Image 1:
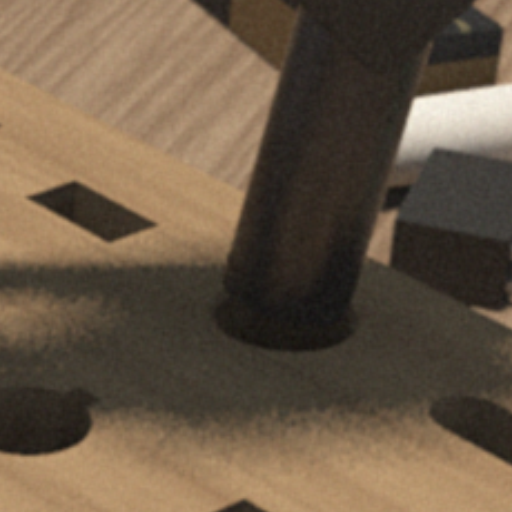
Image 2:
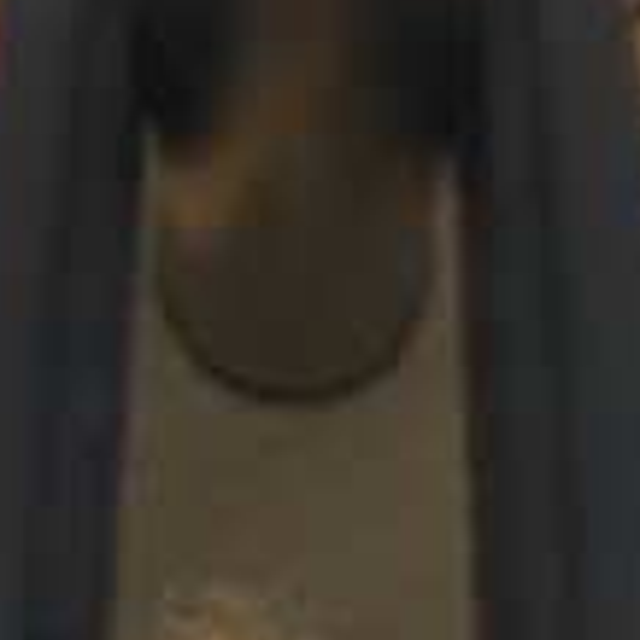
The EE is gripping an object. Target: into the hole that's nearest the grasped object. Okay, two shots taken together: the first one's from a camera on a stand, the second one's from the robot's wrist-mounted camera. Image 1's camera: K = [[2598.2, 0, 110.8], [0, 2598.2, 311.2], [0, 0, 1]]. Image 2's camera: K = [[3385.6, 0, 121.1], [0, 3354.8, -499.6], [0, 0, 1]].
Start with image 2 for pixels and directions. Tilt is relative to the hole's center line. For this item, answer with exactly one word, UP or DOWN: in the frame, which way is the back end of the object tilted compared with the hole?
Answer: UP
